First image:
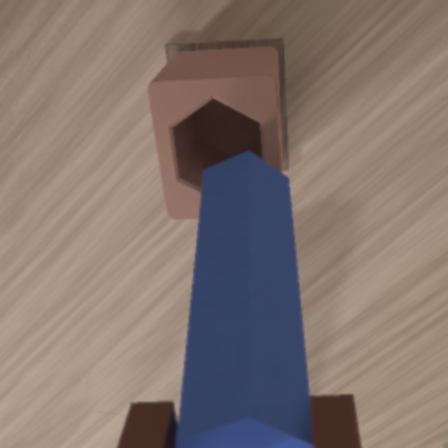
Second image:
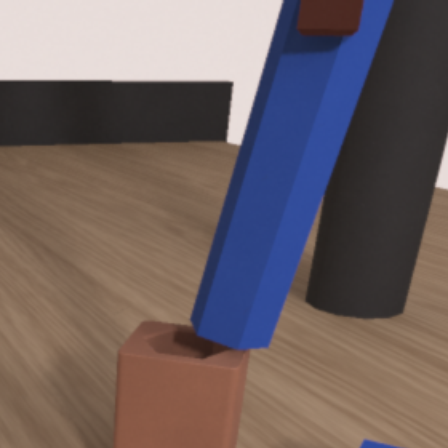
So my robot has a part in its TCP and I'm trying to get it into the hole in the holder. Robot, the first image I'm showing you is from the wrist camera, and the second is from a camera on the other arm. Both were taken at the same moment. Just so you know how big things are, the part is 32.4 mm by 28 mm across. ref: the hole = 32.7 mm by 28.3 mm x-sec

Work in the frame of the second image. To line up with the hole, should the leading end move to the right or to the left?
left

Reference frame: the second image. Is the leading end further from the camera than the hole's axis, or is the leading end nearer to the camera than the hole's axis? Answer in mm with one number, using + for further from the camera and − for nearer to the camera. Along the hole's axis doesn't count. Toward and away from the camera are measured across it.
5.6

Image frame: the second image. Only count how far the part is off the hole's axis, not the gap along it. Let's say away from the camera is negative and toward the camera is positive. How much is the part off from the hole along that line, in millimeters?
-5.6 mm

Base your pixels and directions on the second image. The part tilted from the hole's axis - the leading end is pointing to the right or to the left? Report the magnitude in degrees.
left, 10°

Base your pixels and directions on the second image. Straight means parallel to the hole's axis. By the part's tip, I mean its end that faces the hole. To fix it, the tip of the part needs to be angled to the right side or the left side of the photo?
It needs to be angled to the right side.

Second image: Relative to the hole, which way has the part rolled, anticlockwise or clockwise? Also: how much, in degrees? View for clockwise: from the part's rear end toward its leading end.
clockwise, 9°

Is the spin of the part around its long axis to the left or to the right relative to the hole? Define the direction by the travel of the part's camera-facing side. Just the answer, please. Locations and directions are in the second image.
left

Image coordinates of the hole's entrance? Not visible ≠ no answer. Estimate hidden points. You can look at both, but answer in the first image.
(218, 152)

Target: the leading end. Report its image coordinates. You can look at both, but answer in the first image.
(244, 196)

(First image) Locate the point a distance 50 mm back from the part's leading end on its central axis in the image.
(244, 287)

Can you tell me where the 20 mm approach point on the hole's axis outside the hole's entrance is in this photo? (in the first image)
(213, 171)

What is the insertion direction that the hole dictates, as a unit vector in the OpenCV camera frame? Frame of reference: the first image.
[0.01, -0.57, 0.82]

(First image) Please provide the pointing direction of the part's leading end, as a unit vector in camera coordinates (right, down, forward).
[-0.03, -0.70, 0.71]

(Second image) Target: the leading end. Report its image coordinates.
(228, 333)

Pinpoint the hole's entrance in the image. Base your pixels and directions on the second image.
(187, 342)

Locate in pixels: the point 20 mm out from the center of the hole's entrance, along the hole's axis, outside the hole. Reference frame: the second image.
(192, 290)

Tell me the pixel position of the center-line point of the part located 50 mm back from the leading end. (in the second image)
(272, 198)

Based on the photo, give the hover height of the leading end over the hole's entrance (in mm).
2.9 mm

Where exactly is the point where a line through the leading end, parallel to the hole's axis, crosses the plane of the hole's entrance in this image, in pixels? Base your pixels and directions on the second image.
(227, 340)

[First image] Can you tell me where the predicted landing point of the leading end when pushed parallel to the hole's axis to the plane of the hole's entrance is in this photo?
(245, 193)

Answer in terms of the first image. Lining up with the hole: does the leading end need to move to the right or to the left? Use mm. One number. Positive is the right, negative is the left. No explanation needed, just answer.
-11.4

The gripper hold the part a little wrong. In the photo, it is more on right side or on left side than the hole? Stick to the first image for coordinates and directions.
Right side
